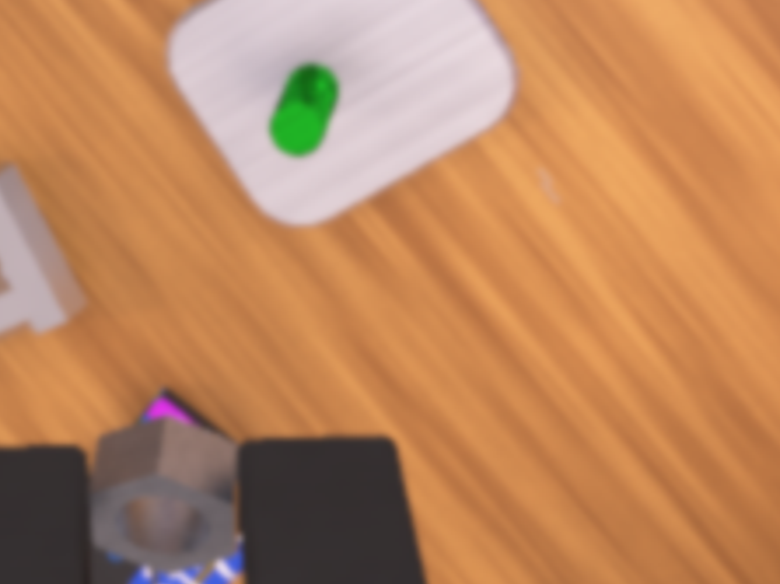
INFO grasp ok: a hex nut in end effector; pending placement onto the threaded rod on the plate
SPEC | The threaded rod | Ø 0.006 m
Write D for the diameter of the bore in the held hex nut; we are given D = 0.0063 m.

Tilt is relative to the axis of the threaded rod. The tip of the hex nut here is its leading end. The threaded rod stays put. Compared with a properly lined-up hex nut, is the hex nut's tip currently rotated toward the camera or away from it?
The tip is rotated 24° toward the camera.
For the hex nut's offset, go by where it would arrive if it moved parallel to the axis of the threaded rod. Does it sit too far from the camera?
No.
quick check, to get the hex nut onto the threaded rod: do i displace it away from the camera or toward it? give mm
away from the camera, 3 mm
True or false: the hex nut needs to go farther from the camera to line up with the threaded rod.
True
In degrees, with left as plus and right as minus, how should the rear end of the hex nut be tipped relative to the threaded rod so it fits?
+11°
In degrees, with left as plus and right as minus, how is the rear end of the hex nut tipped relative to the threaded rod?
-11°
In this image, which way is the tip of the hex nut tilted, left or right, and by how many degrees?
Left, 11 degrees
